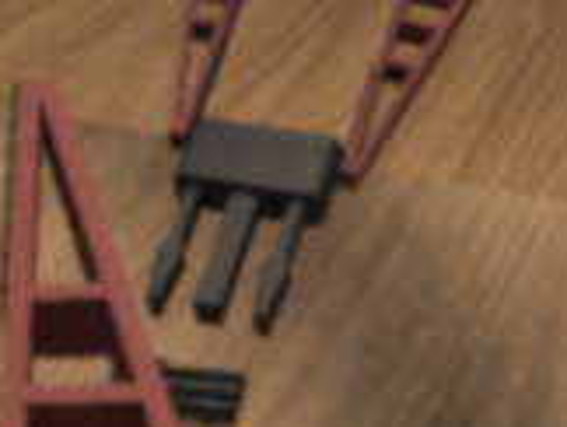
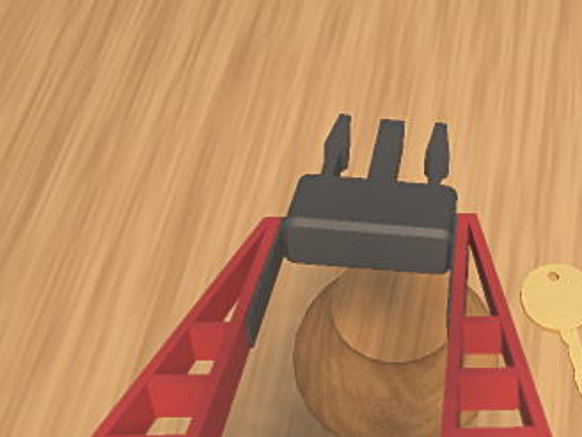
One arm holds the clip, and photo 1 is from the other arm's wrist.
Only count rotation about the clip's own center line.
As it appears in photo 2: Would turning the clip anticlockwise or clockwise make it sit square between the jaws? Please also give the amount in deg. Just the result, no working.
7.0° anticlockwise
